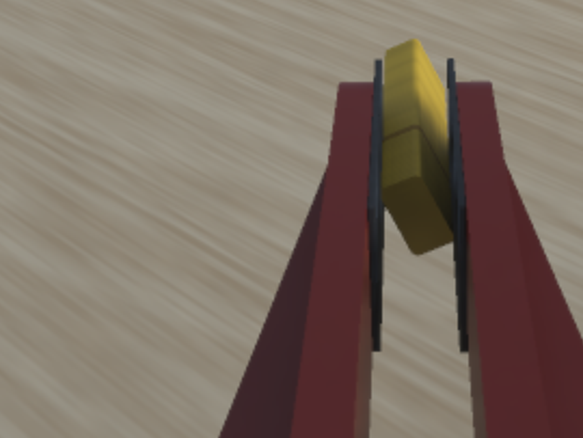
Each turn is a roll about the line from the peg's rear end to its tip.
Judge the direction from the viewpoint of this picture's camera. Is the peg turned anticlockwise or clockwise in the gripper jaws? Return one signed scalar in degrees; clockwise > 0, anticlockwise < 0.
-25
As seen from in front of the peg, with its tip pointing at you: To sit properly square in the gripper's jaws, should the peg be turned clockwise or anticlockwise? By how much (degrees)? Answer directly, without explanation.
Anticlockwise, 25°
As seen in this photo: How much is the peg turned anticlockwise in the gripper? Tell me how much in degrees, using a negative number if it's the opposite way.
25
